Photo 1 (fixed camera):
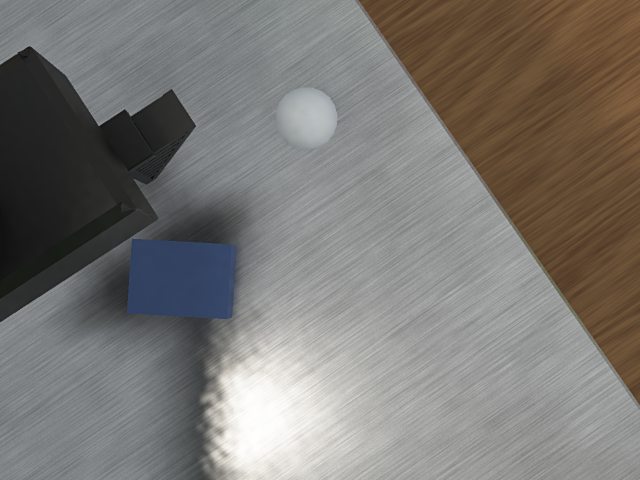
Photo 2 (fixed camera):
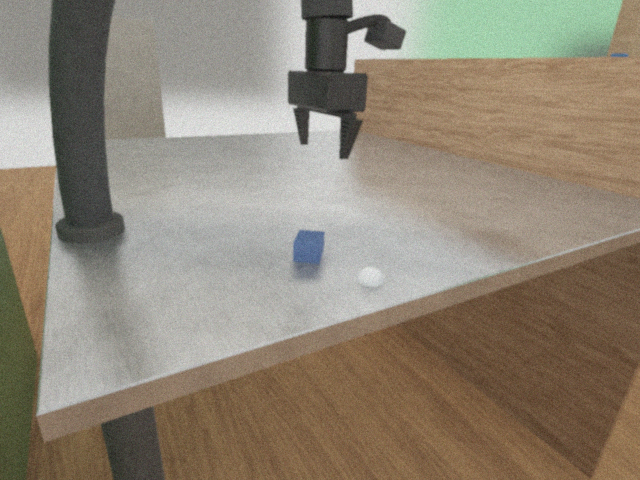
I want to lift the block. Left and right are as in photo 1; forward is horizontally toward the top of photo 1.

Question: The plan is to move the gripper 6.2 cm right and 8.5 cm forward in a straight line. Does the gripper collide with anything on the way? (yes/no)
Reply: no
